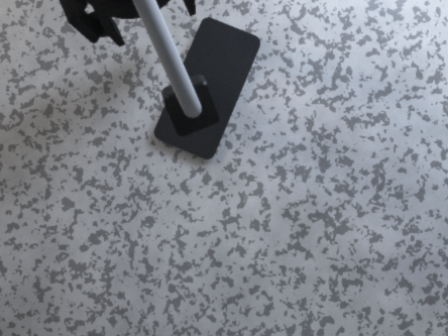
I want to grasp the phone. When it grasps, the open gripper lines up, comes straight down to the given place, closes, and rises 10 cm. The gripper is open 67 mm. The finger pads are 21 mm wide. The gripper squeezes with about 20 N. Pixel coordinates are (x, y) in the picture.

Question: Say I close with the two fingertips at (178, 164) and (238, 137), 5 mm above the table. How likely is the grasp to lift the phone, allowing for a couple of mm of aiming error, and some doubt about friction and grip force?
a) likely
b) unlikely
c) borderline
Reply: b
